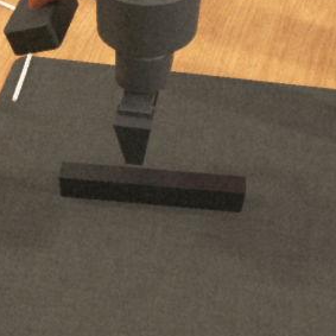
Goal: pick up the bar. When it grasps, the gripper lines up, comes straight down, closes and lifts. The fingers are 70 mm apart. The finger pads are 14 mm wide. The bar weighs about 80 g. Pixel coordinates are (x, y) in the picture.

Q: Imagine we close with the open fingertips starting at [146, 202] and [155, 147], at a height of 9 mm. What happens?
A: It's held firmly, and lifts cleanly.
